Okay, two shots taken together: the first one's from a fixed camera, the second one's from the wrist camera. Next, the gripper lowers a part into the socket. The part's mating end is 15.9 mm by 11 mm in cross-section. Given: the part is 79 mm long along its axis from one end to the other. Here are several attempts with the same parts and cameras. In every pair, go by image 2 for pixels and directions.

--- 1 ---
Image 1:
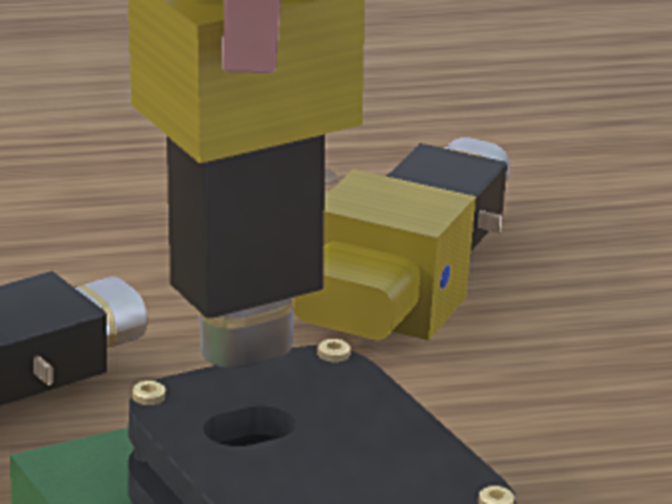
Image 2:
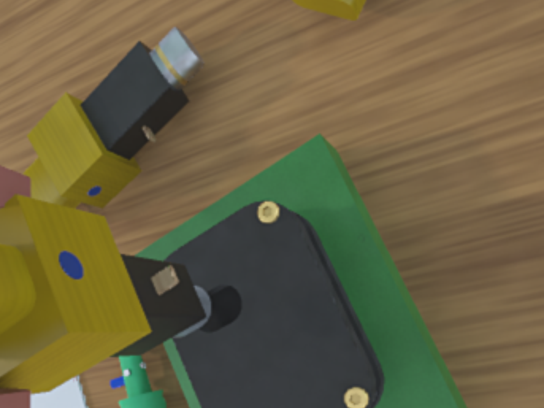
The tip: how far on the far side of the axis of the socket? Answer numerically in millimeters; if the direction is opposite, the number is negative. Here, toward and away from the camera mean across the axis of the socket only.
+0.9
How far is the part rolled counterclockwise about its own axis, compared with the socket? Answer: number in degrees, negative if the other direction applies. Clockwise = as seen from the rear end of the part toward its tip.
0
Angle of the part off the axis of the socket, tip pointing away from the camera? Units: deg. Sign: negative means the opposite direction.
-2
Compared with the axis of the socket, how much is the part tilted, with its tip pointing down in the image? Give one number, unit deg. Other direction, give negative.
0

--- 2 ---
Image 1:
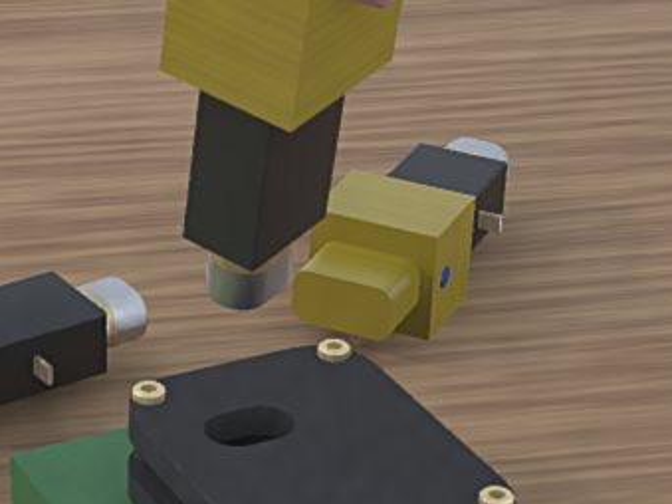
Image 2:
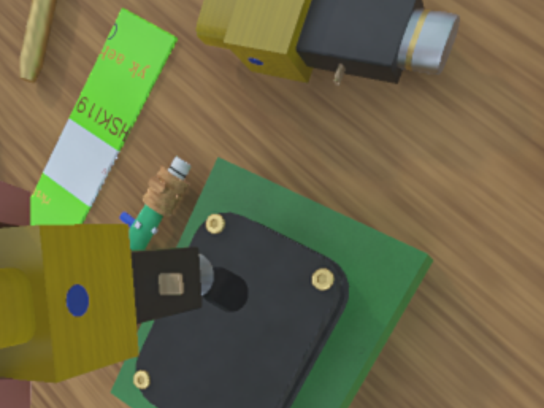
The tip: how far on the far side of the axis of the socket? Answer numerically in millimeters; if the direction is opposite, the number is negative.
-0.8
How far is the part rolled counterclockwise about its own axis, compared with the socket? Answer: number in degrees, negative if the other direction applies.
+28
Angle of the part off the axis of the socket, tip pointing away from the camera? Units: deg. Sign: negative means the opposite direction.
-3
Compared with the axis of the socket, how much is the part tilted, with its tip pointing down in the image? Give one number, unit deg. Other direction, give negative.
-9

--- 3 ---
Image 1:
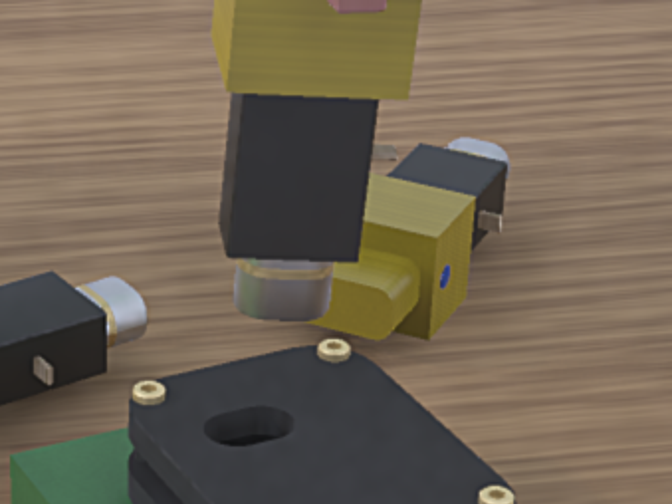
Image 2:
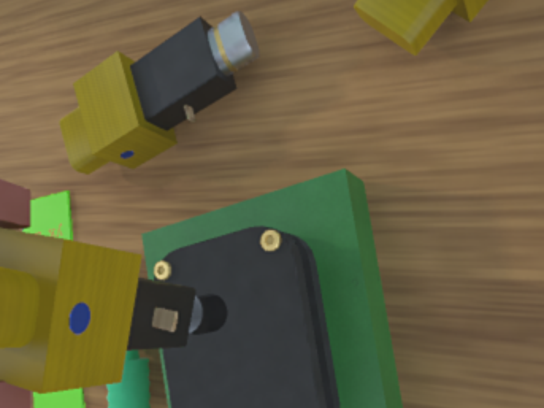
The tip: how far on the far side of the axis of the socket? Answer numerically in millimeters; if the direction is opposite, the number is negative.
-4.7
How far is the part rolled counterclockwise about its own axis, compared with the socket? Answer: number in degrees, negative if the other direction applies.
-21
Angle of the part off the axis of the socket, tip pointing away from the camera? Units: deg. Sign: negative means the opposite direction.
+4
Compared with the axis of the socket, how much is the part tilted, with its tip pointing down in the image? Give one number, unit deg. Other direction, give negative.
+1

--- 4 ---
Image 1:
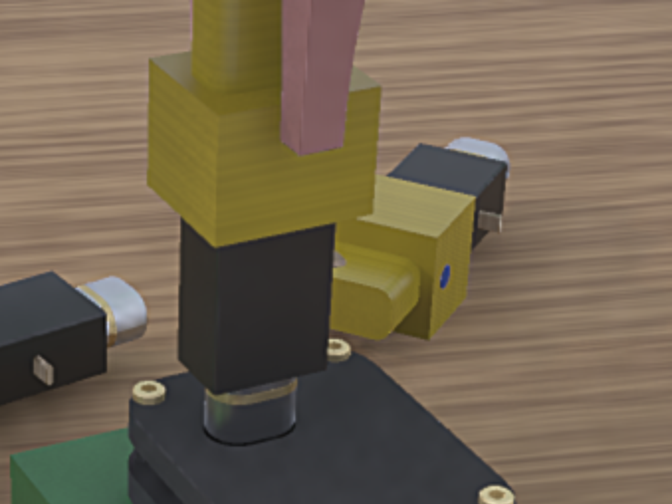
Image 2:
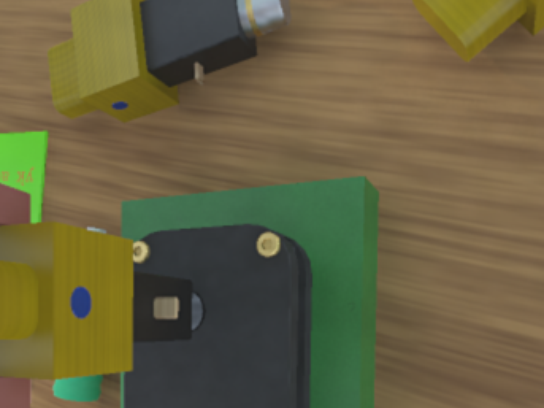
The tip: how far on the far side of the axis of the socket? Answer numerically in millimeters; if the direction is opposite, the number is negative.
0.0
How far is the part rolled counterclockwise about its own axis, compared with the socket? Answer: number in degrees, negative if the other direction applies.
0
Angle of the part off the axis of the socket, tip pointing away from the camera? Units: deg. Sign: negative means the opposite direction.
0
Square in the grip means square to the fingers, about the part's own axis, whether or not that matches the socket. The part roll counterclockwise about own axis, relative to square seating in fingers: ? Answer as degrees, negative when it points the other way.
0
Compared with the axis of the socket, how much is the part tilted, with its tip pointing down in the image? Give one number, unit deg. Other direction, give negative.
0

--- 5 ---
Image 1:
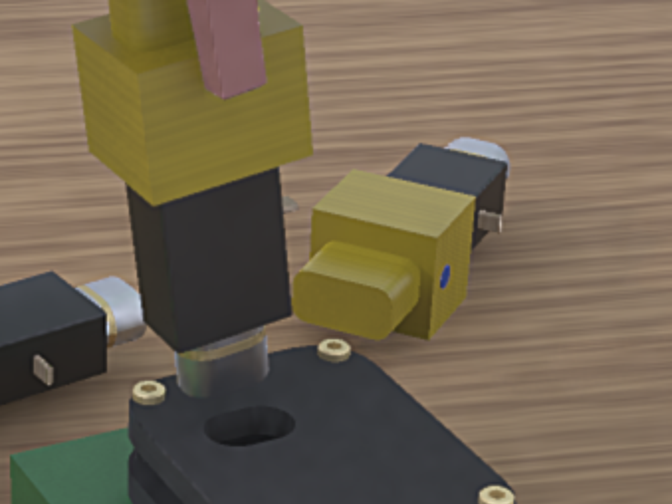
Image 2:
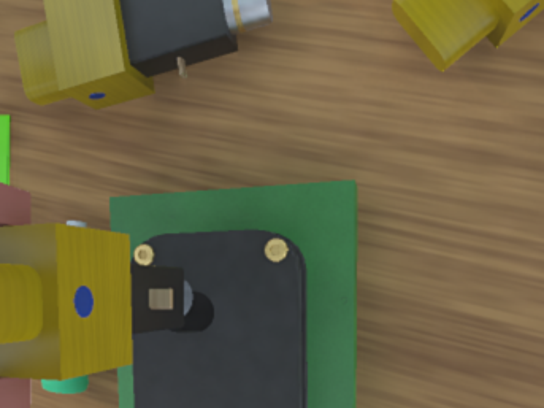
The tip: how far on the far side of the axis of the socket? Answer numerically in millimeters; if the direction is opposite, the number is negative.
+1.9
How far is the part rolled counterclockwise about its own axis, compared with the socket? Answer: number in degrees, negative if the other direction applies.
0
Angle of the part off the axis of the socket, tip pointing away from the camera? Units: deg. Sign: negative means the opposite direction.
-6
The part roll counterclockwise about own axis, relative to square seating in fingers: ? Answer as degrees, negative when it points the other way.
0
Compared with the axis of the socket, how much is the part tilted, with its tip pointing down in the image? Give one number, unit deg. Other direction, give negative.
+4
